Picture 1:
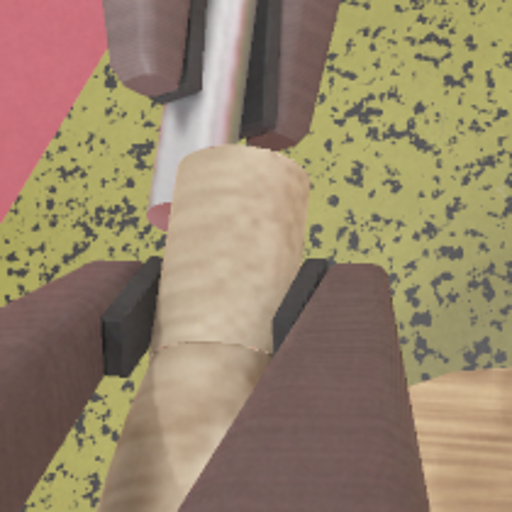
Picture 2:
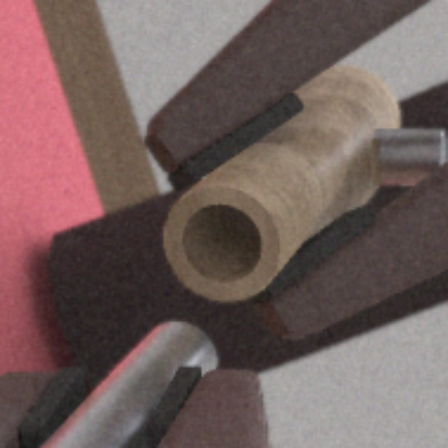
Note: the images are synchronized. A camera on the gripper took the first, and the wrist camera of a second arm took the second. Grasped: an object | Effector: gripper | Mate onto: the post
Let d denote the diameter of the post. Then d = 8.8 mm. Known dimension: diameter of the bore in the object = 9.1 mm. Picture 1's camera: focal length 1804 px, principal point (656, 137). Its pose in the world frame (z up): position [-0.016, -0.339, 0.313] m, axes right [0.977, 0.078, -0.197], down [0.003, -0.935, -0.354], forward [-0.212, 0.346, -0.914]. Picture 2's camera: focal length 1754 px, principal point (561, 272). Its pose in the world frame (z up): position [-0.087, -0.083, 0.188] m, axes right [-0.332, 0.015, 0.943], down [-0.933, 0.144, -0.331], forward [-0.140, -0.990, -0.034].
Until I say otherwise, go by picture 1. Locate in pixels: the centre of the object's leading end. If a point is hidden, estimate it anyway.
(244, 174)

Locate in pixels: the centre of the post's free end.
(187, 219)

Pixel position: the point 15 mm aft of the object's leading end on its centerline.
(227, 305)

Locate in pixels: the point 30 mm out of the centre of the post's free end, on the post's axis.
(149, 479)

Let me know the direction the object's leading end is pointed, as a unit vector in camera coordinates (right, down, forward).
[0.01, -0.88, 0.48]

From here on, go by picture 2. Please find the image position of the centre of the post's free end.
(179, 358)

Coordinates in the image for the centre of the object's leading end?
(222, 243)

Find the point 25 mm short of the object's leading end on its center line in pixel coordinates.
(274, 191)

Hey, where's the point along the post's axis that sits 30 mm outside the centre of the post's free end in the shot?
(244, 283)

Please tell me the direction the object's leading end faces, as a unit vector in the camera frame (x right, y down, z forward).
[-0.08, 0.28, -0.96]

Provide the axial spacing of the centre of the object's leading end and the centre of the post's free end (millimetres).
0.5

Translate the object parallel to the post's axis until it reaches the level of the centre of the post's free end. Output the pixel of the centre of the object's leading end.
(221, 244)

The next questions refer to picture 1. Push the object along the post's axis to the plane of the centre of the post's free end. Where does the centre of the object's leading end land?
(245, 170)

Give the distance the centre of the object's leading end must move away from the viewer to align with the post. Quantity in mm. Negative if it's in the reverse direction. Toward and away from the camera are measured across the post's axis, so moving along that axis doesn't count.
13.7

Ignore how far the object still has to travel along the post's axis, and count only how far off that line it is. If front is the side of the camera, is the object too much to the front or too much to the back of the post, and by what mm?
Too much to the front, 13.7 mm.

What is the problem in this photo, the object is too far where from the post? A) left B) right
B

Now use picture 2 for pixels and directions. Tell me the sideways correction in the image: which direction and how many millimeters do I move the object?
Left, 5.7 mm

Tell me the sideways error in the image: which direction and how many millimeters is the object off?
Right, 5.7 mm
